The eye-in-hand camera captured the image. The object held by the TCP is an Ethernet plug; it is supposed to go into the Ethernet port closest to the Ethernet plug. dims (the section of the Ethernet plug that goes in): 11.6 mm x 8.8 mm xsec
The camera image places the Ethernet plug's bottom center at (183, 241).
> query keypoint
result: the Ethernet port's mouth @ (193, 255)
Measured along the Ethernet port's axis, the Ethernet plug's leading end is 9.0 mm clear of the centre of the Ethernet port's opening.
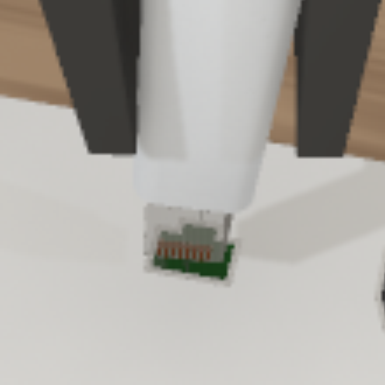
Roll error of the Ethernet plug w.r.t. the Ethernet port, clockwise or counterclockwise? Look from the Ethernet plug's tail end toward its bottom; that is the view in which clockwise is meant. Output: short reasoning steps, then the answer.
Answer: Across its bottom, its midline runs from (144, 236) to (222, 245)
Matched to the Ethernet port, that would run from (145, 230) to (221, 251)
So it's rolled about 11° counterclockwise
=> Counterclockwise

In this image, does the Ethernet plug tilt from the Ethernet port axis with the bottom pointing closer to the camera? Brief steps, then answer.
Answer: If it were straight, the Ethernet plug would be seen about 38° from end-on
It's seen about 37° from end-on
Its tail end leans 38 - 37 = 1° closer to the camera, so its bottom points farther from the camera
=> No

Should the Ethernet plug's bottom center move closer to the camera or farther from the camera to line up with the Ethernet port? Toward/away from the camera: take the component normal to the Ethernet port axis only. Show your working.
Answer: Bottom at (183, 241), Ethernet port at (193, 255)
Gap along the axis ≈ 9.0 mm
Pushed straight in, it lands at (187, 278)
Its miss has a component of 22.4 px closer to the camera
Scale that way ≈ 5.33 px/mm
Offset = 22.4 / 5.33 = 4.2 mm
=> Farther

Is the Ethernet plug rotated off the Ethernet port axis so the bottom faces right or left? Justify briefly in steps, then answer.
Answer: Bottom at (183, 241)
30 mm back along its center line: (207, 80)
If it were straight, that would be at (167, 74)
The difference has a component of 39.3 px right
At about 8.59 px/mm, that's 39.3 / 8.59 = 4.6 mm
Its tail end leans asin(4.6 / 30) = 9° that way, so its bottom points left
=> Left
